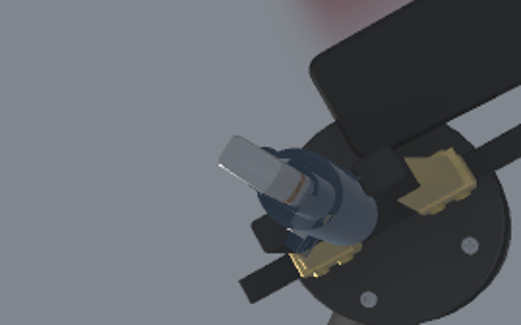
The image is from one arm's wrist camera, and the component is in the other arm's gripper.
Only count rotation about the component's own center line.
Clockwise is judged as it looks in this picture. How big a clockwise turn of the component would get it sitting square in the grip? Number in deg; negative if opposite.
28
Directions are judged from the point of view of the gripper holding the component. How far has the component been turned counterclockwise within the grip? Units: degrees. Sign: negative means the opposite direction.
-28
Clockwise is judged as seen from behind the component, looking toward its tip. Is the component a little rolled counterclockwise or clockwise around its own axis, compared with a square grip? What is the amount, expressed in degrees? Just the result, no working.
Clockwise, 28 deg
